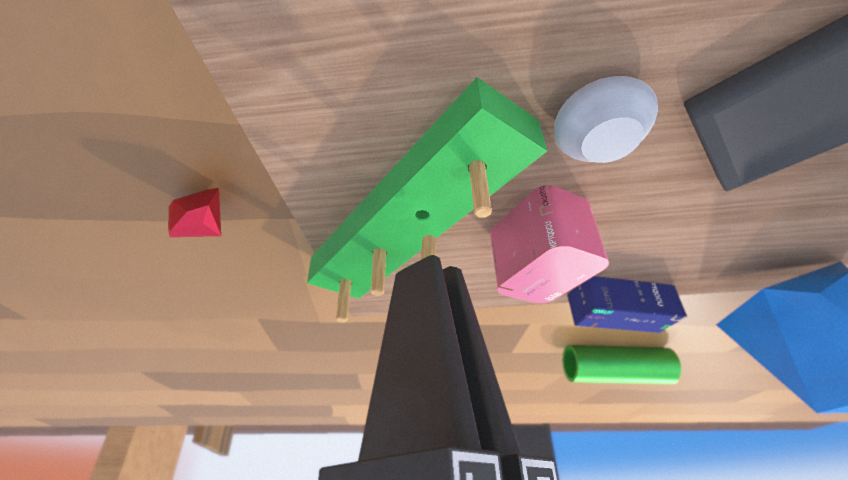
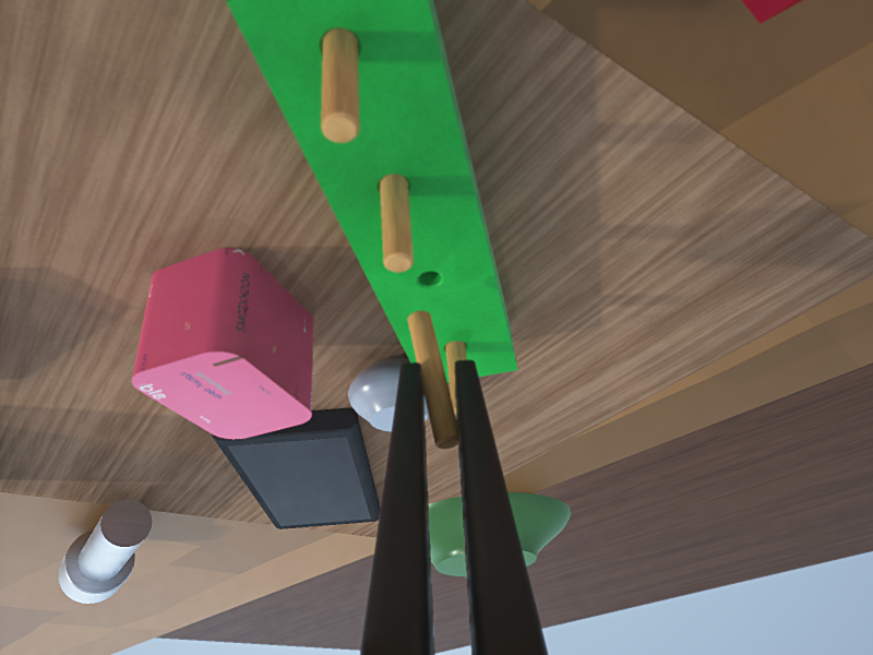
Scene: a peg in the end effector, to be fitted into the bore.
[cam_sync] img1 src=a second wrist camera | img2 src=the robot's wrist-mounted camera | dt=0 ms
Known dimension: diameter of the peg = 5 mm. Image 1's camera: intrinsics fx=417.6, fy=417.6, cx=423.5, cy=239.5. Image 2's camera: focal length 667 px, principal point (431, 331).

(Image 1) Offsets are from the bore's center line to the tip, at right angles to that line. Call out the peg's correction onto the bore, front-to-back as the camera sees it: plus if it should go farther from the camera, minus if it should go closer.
-2 mm
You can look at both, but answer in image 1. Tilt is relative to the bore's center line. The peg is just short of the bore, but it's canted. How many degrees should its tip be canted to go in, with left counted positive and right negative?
+4.0°
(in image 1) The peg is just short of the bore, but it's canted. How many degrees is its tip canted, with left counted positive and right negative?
-4.0°
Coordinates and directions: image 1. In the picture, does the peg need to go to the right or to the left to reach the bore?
It needs to go to the left.
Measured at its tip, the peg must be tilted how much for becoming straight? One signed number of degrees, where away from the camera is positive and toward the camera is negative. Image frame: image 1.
-6.1°
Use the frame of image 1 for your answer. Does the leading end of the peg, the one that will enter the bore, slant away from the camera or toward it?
away
